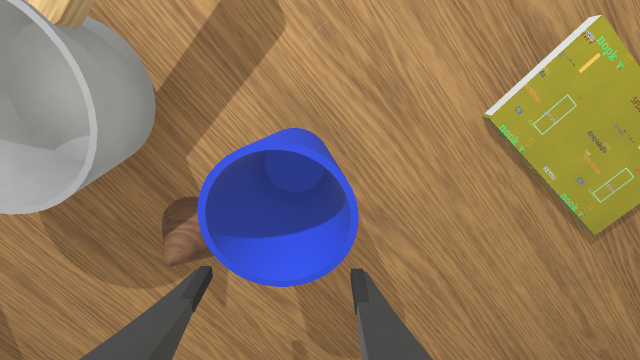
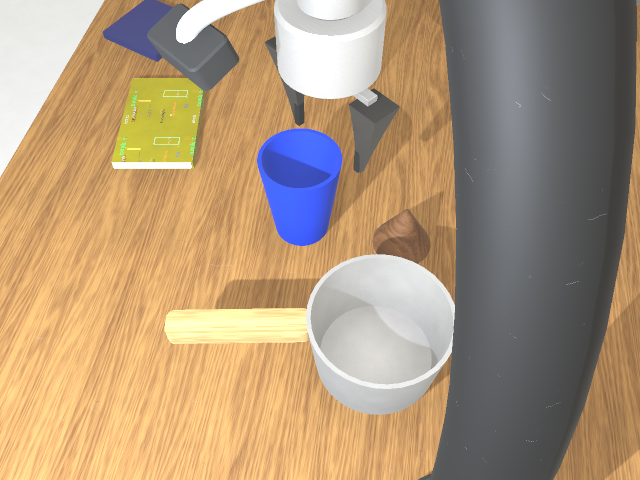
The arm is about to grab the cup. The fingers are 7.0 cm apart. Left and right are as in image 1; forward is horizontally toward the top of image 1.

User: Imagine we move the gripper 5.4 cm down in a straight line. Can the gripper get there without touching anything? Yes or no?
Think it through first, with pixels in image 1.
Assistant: Path of the gripper's tip: (281, 272) to (291, 223)
Height above the table: 8.7 cm to 3.3 cm
Nothing is in the way.
Answer: Yes
